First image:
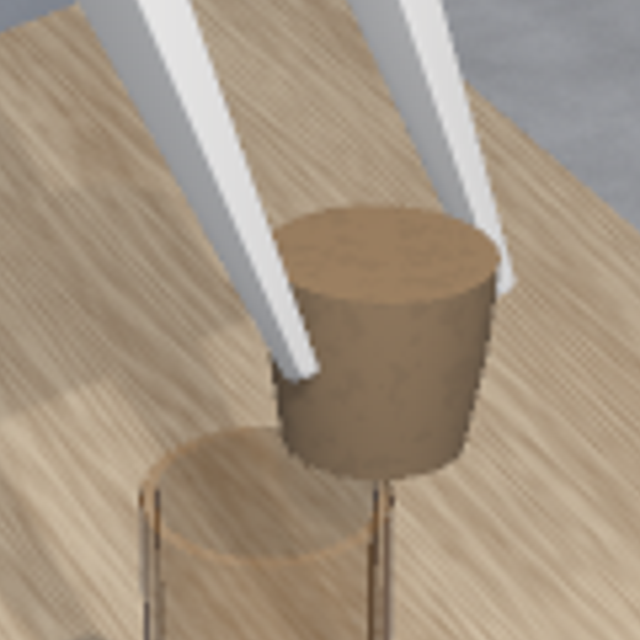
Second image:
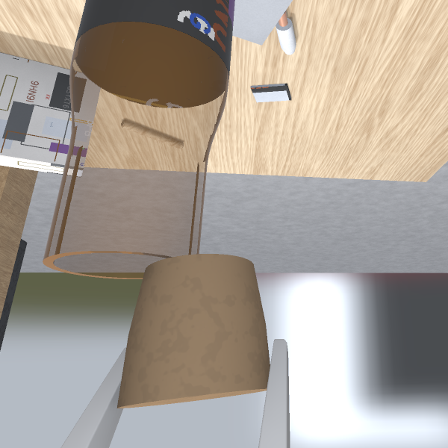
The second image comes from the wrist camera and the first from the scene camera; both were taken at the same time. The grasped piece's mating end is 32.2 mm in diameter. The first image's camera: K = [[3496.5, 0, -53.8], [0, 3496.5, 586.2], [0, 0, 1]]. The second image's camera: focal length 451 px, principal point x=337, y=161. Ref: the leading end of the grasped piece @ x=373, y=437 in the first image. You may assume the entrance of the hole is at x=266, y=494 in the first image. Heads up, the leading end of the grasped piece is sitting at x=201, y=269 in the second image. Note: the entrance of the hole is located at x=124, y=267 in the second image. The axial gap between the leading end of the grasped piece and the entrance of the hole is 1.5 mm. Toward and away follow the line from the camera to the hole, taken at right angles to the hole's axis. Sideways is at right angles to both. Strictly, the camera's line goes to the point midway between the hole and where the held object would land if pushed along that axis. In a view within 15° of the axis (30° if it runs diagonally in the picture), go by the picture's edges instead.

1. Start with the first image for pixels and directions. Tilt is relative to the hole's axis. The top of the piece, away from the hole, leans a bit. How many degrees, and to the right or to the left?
1.7° to the right
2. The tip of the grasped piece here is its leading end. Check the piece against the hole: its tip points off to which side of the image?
Left
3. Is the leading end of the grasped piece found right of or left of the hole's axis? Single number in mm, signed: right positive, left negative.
16
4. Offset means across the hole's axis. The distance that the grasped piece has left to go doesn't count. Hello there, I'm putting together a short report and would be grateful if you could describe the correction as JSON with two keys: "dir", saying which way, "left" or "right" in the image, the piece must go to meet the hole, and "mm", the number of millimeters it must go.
{"dir": "left", "mm": 16}
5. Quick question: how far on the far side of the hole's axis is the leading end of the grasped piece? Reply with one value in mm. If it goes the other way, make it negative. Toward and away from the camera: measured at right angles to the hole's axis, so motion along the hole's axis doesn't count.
13
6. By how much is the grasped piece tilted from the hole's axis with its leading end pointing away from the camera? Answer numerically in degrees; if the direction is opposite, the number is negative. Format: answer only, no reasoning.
-5.6
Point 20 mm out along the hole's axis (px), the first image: x=265, y=379
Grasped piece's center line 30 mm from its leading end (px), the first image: x=381, y=253
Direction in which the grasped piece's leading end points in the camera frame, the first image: [0.02, 0.87, 0.50]
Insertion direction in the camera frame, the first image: [0.06, 0.81, 0.58]
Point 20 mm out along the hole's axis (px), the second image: x=112, y=348
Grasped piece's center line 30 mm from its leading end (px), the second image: x=198, y=397
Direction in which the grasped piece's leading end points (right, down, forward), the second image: [-0.12, -0.88, 0.46]
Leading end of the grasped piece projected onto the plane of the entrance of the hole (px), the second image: x=201, y=263
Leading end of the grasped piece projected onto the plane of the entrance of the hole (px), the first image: x=373, y=445
